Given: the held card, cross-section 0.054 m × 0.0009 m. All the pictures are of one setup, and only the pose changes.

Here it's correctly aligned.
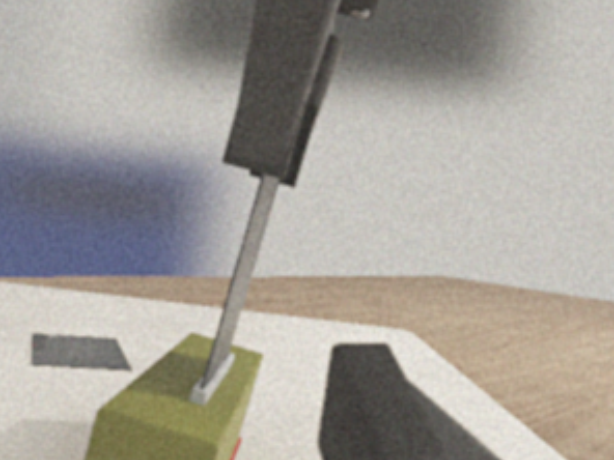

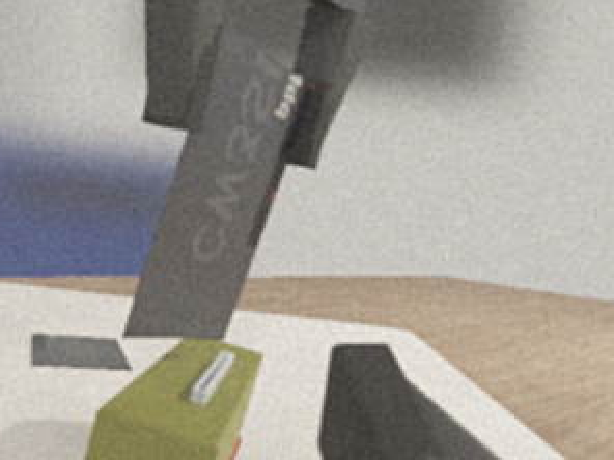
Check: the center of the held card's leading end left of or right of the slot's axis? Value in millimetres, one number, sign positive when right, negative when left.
-14.1
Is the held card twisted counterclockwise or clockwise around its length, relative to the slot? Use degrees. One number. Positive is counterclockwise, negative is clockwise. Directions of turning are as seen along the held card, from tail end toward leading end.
-25
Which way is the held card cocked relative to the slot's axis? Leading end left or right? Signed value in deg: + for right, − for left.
-3

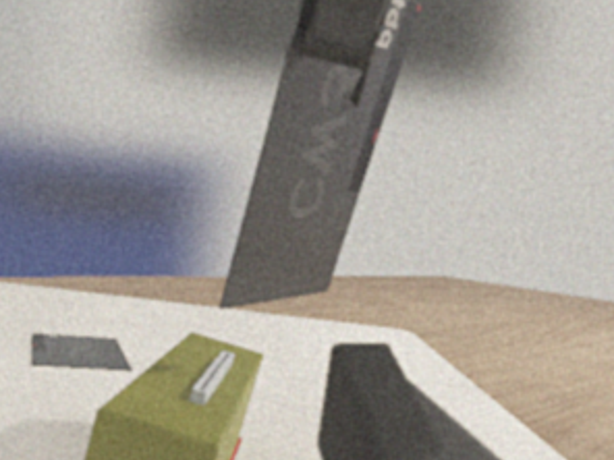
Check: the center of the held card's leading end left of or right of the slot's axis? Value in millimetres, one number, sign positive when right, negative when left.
11.9
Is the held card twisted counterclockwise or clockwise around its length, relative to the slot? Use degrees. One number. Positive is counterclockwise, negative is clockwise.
-30
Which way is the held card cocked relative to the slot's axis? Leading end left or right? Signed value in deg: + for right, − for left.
1

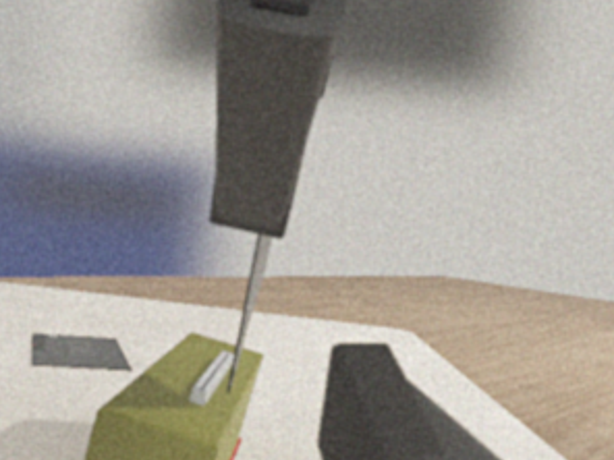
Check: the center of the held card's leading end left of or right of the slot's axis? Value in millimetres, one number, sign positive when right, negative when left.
5.4
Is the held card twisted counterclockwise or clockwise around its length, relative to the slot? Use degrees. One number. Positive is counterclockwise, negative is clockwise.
3
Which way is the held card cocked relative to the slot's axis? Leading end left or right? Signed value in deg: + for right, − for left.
4

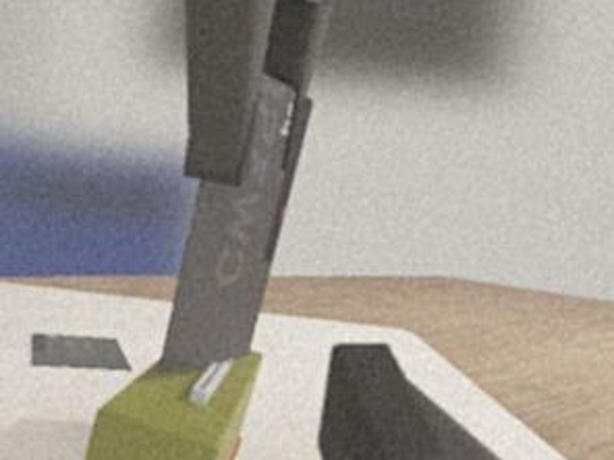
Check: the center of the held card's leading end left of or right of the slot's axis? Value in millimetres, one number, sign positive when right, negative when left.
-3.2
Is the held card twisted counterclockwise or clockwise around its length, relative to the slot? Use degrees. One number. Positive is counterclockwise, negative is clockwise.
-22
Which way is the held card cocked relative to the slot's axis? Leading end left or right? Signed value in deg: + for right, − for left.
2

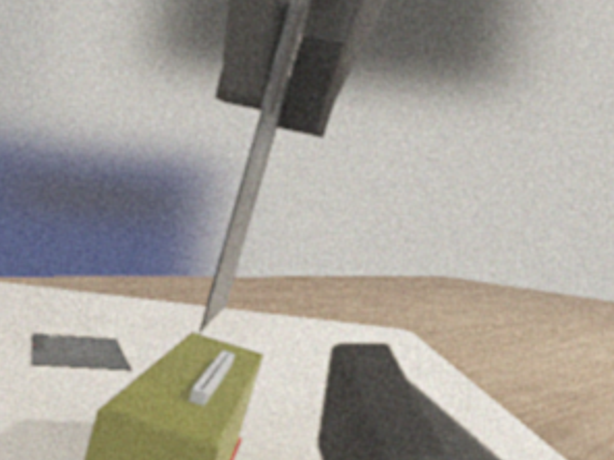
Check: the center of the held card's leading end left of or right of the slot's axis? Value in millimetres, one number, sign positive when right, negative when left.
-5.1
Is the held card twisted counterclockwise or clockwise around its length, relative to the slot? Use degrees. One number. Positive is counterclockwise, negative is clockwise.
1
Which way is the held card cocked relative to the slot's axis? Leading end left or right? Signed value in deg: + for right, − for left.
0

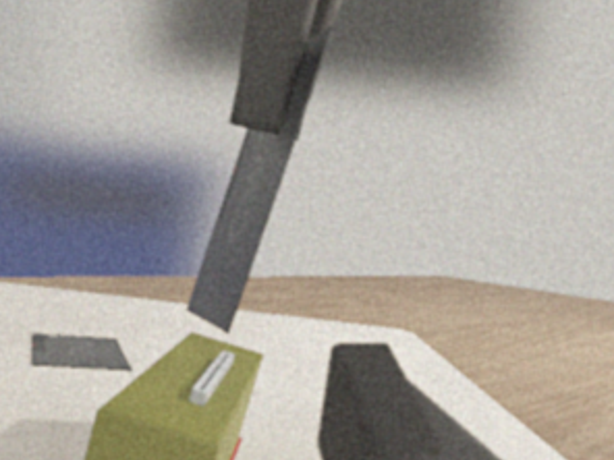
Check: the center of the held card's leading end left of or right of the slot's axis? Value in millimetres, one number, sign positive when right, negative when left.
-7.5
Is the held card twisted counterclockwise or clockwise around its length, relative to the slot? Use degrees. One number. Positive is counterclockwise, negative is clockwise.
22
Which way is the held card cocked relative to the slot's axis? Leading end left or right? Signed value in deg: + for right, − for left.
-3

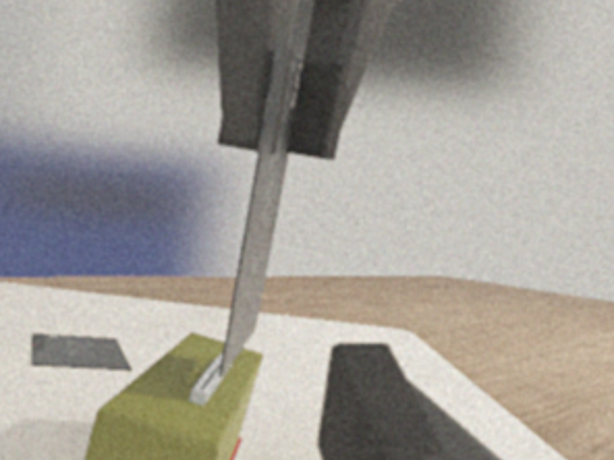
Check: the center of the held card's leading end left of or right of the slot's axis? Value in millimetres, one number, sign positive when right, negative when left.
5.2
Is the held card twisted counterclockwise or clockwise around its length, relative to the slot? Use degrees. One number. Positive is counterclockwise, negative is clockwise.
-3
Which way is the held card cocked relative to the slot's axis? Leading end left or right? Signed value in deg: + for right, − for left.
6
